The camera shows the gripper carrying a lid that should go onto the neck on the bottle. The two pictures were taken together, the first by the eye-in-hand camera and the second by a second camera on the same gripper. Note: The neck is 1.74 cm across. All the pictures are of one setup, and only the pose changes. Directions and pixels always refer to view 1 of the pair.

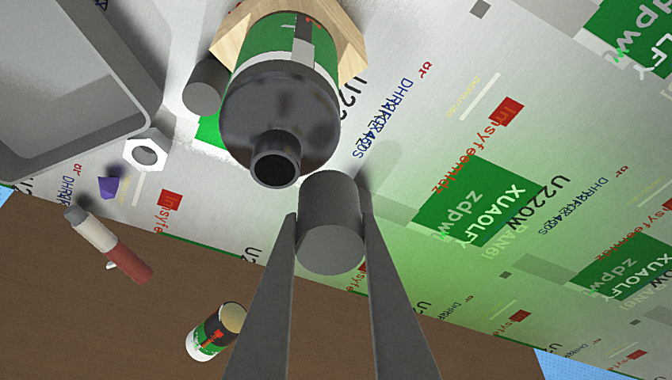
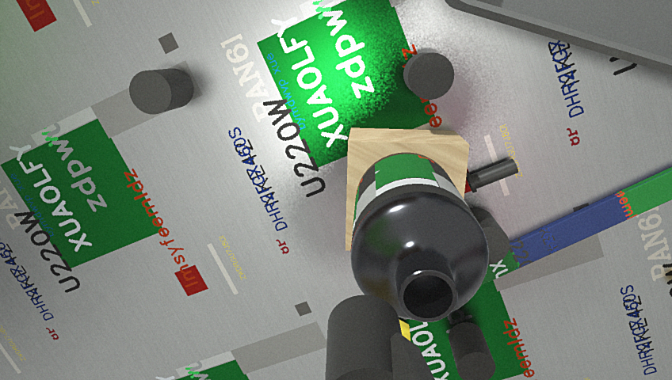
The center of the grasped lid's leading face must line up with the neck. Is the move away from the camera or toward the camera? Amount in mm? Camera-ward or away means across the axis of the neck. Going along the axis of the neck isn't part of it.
Toward, 7 mm
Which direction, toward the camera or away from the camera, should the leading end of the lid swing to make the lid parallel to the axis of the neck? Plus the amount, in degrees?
Toward, 5°
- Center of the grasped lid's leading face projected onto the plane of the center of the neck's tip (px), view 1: [328, 189]
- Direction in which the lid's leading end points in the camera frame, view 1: [-0.03, -0.59, 0.80]

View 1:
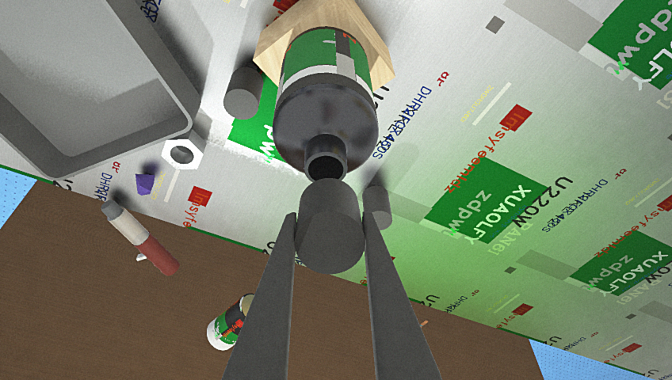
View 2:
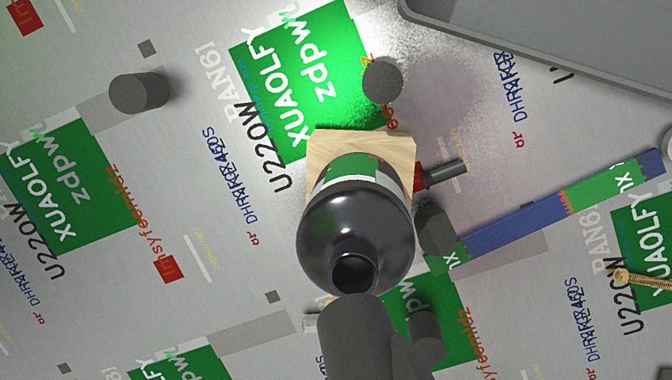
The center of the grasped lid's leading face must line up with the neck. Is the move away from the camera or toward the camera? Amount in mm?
Away, 2 mm
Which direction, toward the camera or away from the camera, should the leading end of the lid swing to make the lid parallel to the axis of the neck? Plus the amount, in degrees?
Toward, 20°
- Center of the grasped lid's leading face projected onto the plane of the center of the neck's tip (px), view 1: [328, 166]
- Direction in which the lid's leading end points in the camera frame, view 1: [-0.03, -0.36, 0.93]

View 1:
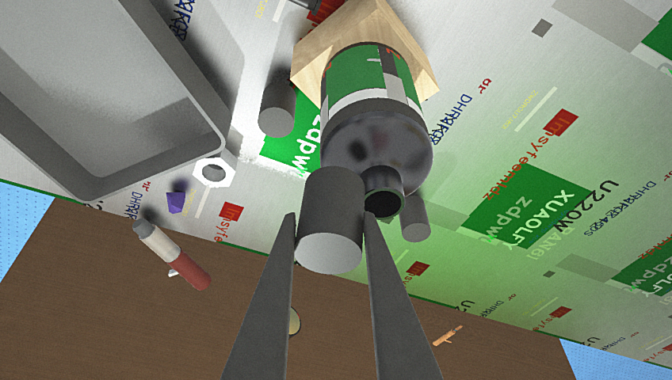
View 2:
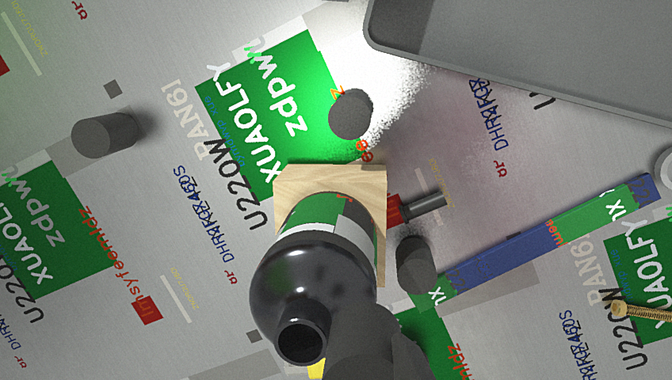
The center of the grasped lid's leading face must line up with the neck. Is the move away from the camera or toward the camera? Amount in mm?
Away, 13 mm
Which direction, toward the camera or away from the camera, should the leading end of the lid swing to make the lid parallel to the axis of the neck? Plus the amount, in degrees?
Away, 2°
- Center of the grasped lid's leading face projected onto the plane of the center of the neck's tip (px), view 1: [334, 182]
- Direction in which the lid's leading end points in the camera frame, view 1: [0.08, -0.71, 0.70]
